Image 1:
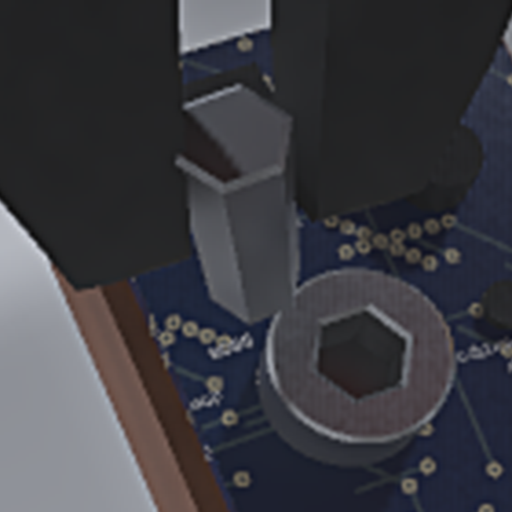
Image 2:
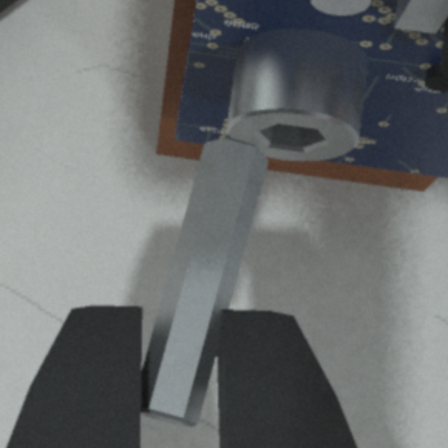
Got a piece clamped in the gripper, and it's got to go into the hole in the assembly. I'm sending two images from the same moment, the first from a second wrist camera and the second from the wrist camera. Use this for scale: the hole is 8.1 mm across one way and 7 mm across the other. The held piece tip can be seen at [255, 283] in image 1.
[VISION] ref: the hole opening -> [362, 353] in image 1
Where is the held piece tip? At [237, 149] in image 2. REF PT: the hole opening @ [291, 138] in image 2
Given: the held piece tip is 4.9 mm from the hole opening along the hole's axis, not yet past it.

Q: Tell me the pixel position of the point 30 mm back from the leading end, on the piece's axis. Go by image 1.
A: [232, 141]
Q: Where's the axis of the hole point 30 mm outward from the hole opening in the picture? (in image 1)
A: [437, 221]
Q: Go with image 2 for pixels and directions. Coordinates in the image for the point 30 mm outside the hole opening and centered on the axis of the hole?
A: [260, 389]
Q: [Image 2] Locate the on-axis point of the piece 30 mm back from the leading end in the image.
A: [165, 411]
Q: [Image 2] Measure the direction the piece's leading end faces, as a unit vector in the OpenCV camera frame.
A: [0.27, -0.96, 0.12]
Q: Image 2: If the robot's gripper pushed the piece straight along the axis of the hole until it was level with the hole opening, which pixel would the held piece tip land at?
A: [243, 106]
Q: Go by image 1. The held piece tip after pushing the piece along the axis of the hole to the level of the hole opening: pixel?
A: [251, 302]
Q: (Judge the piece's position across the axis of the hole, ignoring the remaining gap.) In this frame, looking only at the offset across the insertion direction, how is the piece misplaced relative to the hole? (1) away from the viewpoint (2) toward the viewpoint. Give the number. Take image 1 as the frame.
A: 1
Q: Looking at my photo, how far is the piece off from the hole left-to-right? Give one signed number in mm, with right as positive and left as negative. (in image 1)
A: -10 mm
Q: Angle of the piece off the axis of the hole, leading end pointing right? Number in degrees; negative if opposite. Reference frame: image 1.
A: 6
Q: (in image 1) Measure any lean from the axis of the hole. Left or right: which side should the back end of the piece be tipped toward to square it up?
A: Right
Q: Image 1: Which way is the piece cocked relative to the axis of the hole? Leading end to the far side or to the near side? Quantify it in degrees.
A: far side, 5°
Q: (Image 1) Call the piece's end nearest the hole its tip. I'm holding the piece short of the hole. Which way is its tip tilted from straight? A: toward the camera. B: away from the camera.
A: B
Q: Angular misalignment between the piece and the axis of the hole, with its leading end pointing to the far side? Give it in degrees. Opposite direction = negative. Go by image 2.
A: 1
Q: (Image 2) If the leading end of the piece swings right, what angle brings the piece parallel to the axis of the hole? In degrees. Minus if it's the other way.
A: -7
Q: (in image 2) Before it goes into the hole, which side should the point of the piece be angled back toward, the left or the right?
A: It should be angled back toward the left.
